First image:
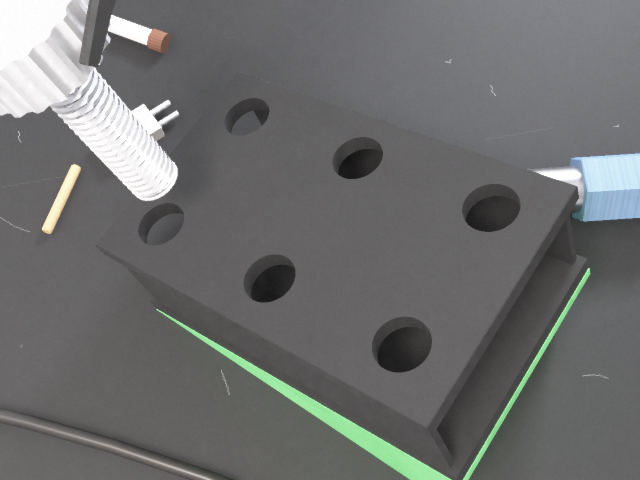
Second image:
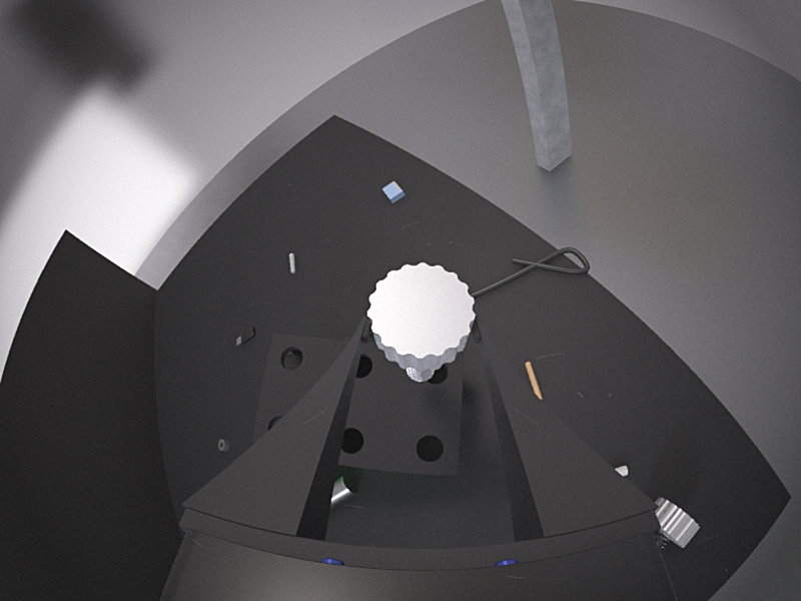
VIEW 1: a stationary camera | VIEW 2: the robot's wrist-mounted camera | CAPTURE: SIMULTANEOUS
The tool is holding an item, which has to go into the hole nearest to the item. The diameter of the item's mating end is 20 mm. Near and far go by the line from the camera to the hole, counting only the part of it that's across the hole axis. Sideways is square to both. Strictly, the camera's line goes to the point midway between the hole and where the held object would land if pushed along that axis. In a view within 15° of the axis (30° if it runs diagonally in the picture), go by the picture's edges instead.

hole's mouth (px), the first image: [161, 223]
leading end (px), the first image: [155, 180]
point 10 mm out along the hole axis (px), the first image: [149, 210]
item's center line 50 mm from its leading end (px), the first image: [82, 99]
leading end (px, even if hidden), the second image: [420, 368]
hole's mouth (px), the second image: [435, 371]
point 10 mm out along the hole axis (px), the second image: [435, 368]
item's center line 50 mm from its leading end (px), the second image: [421, 341]
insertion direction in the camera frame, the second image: [0.03, 0.43, 0.90]
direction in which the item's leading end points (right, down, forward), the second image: [0.01, 0.48, 0.88]
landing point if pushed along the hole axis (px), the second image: [421, 377]
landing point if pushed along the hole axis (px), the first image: [187, 221]
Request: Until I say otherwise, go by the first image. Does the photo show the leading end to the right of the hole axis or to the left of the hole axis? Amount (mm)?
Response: right, 9.2 mm
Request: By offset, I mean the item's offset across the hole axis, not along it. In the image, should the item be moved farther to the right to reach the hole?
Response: No
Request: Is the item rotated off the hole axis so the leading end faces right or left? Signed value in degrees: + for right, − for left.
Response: 3
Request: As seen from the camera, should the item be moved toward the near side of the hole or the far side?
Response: far
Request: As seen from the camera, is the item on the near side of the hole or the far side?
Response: near
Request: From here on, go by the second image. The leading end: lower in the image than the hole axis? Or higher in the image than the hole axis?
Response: lower
